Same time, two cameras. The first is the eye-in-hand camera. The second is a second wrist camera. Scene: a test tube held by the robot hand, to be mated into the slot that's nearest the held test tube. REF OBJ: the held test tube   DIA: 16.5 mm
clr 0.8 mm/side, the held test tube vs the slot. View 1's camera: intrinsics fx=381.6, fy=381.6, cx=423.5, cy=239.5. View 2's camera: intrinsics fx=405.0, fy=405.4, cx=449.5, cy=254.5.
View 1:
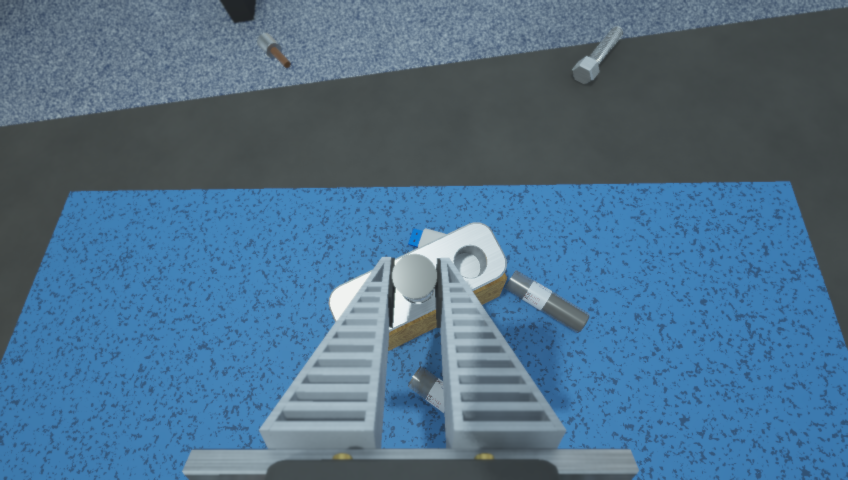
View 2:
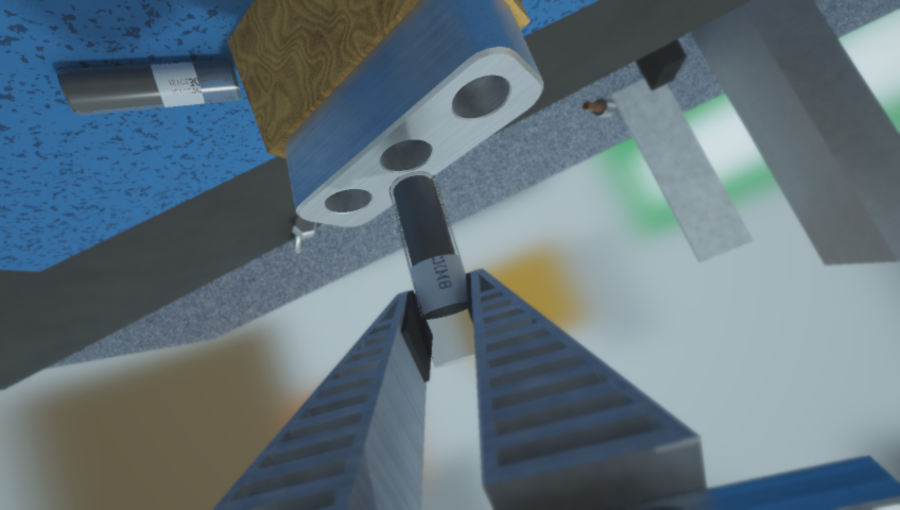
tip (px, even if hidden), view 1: (418, 286)
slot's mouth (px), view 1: (417, 287)
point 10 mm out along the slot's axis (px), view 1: (417, 285)
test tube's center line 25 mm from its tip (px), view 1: (417, 282)
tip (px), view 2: (412, 183)
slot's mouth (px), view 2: (406, 157)
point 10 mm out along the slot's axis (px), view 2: (414, 182)
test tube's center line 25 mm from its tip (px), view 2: (431, 252)
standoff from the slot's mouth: 10.6 mm
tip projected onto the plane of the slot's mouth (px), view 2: (404, 157)
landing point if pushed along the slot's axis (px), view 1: (418, 288)
